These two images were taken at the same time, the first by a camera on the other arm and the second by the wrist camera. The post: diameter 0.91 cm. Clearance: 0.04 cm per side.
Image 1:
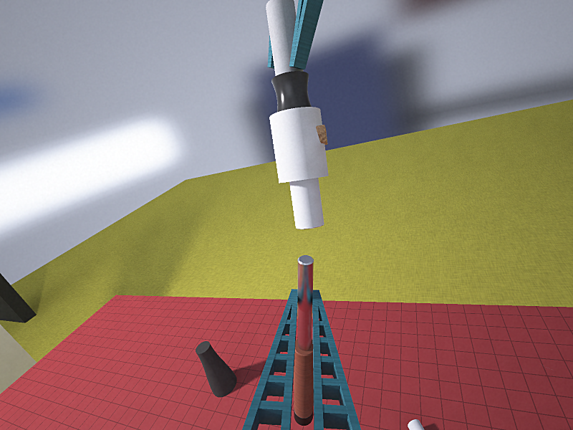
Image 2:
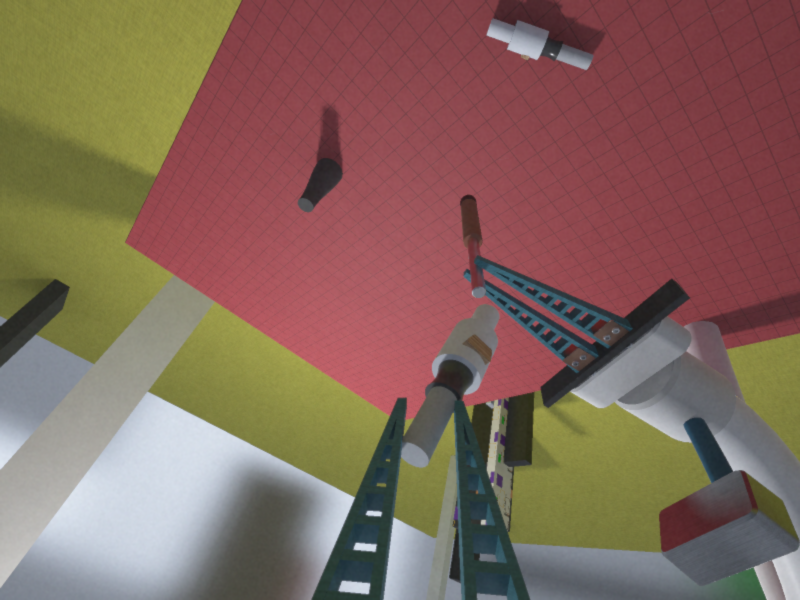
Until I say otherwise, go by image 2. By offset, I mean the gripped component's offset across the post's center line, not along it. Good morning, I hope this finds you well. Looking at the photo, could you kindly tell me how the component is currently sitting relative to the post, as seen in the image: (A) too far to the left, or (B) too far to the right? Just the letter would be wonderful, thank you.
B
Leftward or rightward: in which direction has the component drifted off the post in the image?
Rightward
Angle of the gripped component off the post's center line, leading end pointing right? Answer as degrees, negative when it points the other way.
+20
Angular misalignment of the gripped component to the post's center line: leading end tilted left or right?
Right
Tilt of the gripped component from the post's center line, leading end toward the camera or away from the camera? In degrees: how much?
Away, 7 degrees
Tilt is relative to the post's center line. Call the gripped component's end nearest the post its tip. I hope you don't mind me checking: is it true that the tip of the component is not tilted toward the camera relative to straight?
Yes
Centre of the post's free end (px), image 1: [305, 259]
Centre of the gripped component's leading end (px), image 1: [310, 226]
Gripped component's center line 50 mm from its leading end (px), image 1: [296, 127]
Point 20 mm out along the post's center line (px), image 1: [306, 228]
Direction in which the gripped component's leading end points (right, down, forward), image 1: [0.14, 0.98, 0.13]
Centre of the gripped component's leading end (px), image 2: [487, 314]
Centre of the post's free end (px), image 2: [479, 293]
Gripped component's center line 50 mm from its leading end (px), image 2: [459, 366]
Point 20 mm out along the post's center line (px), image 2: [481, 311]
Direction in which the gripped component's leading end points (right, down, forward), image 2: [0.43, -0.49, 0.76]
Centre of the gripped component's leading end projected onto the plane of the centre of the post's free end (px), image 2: [484, 292]
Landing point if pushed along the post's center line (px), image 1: [309, 262]
